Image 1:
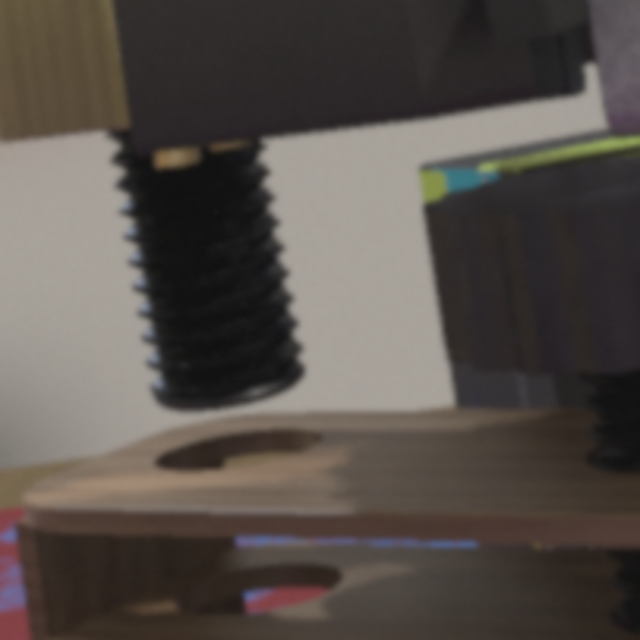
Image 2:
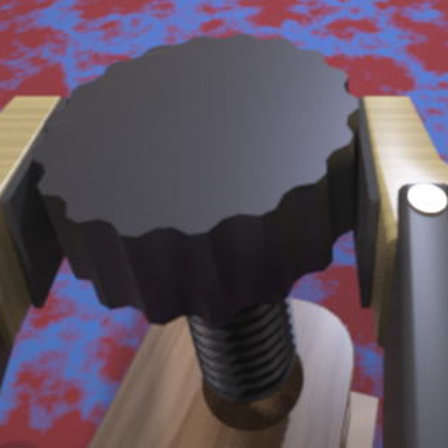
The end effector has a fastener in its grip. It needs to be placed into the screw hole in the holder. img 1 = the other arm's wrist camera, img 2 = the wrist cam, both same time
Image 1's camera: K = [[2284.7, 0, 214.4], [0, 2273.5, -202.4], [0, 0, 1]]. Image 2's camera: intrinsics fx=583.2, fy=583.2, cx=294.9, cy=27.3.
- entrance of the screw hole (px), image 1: (238, 449)
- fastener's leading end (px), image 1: (230, 388)
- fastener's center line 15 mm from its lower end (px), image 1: (209, 270)
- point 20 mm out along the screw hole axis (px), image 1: (214, 288)
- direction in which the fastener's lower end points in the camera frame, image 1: [0.18, 0.98, 0.00]
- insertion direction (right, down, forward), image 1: [0.15, 0.99, -0.08]
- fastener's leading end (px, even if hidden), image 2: (249, 355)
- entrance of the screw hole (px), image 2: (253, 376)
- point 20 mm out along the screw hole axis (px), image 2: (249, 313)
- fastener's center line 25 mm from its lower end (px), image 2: (232, 271)
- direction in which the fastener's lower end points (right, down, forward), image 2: [0.09, 0.88, 0.48]
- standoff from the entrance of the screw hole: 7.6 mm
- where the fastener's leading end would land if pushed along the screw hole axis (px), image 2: (250, 378)
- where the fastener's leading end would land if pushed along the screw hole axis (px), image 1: (239, 450)
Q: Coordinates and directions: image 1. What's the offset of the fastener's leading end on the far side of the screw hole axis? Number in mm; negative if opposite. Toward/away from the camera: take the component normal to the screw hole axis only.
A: -0.6
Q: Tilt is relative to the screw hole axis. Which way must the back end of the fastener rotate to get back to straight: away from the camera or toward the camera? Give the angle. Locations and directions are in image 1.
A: Away from the camera, 5°
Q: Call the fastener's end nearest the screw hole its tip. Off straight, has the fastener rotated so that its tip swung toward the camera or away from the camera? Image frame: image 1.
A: Away from the camera
